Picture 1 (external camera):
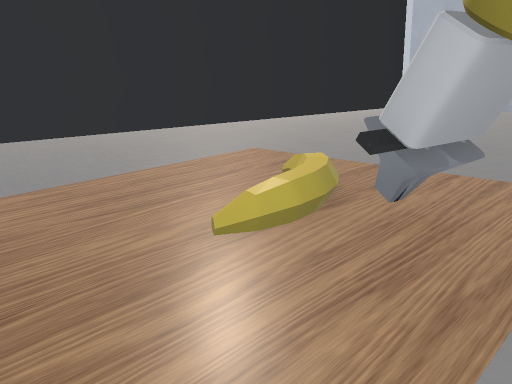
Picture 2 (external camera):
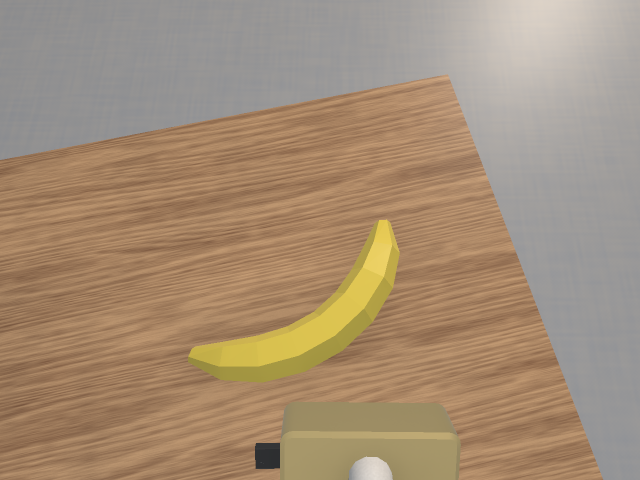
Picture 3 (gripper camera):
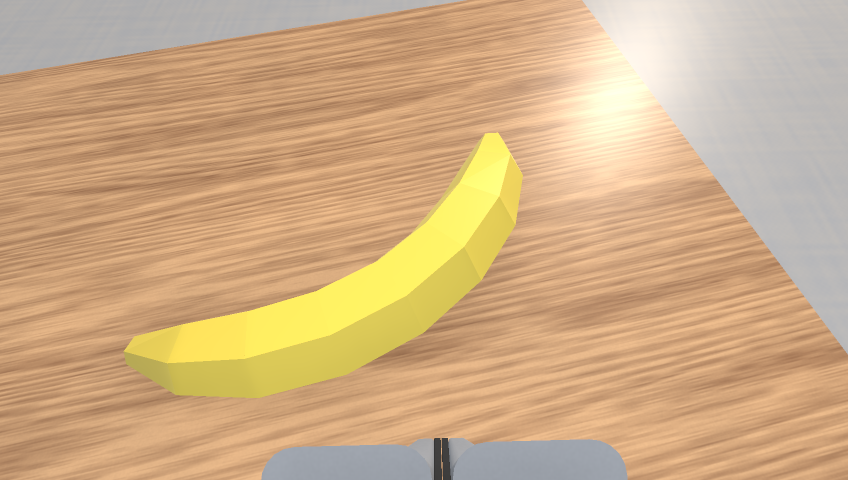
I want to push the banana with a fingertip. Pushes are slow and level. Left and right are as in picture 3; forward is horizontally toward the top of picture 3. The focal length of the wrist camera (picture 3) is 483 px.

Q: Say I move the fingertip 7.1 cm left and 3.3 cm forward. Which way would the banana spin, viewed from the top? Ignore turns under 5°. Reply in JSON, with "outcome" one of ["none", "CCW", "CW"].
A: {"outcome": "CW"}

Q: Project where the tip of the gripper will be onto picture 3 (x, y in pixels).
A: (217, 353)

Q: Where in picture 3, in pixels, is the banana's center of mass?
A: (379, 278)

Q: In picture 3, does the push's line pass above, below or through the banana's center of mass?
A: Below it

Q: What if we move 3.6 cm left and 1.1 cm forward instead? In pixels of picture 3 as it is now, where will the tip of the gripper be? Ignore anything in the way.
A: (316, 425)

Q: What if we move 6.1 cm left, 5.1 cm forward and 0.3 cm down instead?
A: (262, 306)
